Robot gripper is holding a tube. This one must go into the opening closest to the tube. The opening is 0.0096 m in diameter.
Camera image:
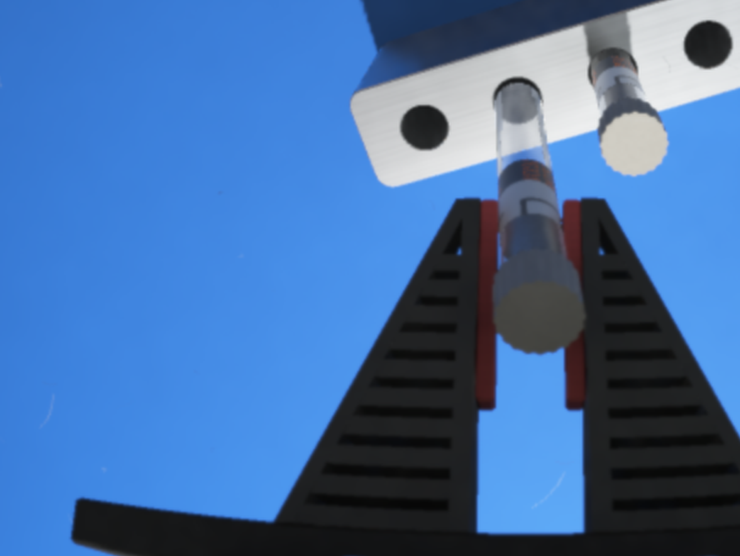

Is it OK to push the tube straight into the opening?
No. Tilt the tube's back end 3° to the left and 2° toward the viewer, pivoting on its tip. Move the tube 0.0030 m away from the viewer. Then push it straight in.
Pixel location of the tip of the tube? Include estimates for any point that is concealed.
(517, 103)
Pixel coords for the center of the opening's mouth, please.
(517, 100)
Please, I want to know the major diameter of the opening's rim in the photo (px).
49
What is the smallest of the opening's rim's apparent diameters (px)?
46
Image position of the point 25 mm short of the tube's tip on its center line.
(523, 159)
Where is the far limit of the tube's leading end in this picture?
(517, 122)
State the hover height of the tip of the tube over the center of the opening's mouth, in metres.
0.0103
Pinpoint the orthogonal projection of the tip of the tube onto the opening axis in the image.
(516, 118)
